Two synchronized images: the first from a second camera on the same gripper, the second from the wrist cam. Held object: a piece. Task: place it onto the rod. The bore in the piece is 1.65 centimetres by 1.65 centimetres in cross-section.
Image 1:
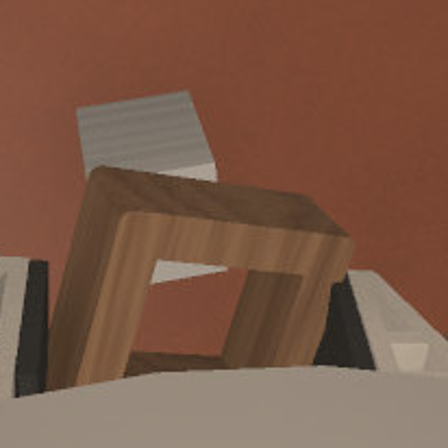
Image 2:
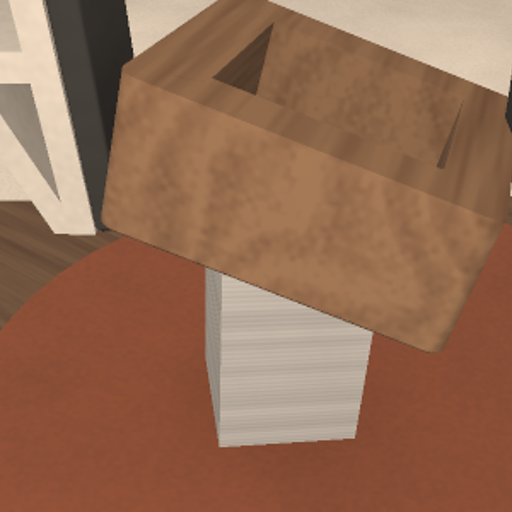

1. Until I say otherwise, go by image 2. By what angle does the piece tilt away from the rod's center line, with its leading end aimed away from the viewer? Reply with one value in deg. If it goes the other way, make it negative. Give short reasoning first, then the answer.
If it were straight, the piece would be seen about 60° from end-on
It's seen about 64° from end-on
Its tail end leans 64 - 60 = 4° away from the viewer, so its leading end points toward the viewer
Answer: -4
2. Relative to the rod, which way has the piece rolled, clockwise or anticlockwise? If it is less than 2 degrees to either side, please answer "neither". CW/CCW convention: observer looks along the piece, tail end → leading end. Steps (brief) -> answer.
Across its leading end, its midline runs from [159, 161] to [457, 277]
Matched to the rod, that would run from [149, 191] to [450, 245]
So it's rolled about 24° clockwise
Answer: clockwise
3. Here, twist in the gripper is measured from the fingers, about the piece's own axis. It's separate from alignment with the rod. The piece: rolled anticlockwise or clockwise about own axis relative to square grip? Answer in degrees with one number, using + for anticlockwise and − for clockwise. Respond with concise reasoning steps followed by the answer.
Across its leading end, its midline runs from [159, 161] to [457, 277]
Square in the fingers, that would run from [151, 175] to [456, 261]
So it's rolled about 12° clockwise
Answer: -12
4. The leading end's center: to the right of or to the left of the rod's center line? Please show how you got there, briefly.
Leading end at [309, 219], rod at [290, 230]
Gap along the axis ≈ 4.2 mm
Pushed straight on, it lands at [305, 263]
Its miss has a component of 17.4 px to the right
Scale that way ≈ 11.45 px/mm
Offset = 17.4 / 11.45 = 1.5 mm
Answer: right
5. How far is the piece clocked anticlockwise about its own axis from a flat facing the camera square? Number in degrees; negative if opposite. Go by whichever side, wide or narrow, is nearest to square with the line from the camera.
-5
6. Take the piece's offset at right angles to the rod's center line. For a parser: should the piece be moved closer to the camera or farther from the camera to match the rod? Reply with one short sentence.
It should be moved farther from the camera.
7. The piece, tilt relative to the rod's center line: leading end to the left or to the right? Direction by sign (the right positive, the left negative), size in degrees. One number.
-11
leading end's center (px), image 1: [174, 288]
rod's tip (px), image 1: [160, 228]
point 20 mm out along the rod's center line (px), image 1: [186, 332]
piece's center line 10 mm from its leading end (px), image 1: [207, 334]
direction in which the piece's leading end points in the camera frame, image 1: [-0.37, -0.49, 0.79]
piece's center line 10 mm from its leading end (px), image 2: [347, 101]
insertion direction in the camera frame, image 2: [-0.10, 0.70, 0.71]
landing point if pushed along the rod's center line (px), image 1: [169, 268]
